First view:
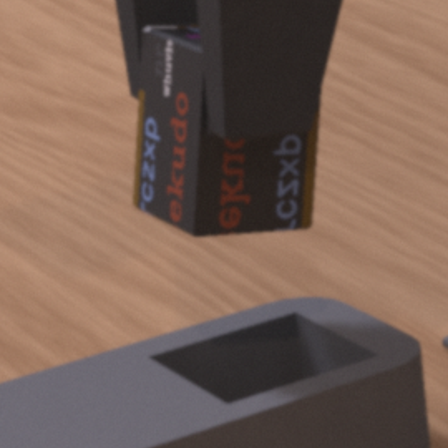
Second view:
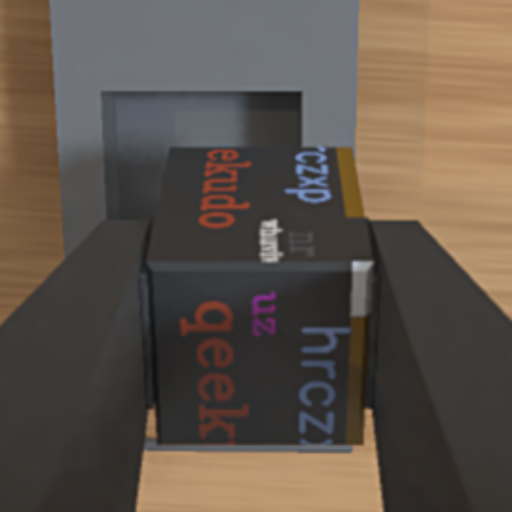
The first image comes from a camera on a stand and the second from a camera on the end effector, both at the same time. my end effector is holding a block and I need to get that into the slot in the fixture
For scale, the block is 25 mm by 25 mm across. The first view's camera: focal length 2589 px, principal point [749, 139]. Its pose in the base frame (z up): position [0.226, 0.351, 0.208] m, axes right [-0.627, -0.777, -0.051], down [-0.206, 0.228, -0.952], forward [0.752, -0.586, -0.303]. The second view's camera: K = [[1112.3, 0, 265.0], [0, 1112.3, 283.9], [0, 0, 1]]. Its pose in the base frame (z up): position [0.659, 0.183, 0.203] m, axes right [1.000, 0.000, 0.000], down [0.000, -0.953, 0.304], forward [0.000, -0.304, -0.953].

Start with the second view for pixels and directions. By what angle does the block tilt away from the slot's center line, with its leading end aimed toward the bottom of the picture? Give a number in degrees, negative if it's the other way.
-11
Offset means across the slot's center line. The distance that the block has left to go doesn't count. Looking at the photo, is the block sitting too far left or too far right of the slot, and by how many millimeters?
Too far right, 9.7 mm
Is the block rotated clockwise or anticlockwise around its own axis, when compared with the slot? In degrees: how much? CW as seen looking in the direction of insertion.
0°
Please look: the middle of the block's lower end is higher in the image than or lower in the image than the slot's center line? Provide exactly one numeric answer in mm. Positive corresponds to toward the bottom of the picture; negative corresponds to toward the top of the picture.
-0.5
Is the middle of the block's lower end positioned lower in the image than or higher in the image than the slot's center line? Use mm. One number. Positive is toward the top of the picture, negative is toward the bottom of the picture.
0.5
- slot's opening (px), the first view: [263, 356]
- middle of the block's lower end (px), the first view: [221, 219]
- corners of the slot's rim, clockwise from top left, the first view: [147, 356], [295, 312], [379, 355], [227, 404]
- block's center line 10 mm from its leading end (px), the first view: [225, 168]
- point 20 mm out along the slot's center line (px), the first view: [251, 258]
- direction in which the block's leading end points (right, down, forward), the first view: [-0.10, 0.98, 0.19]
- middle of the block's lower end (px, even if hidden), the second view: [261, 227]
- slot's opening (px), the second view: [203, 190]
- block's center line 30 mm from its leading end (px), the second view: [260, 336]
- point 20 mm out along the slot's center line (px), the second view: [196, 220]
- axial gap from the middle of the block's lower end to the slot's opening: 25.7 mm
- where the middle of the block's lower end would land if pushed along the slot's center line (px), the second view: [261, 187]
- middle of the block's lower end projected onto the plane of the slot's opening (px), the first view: [236, 343]
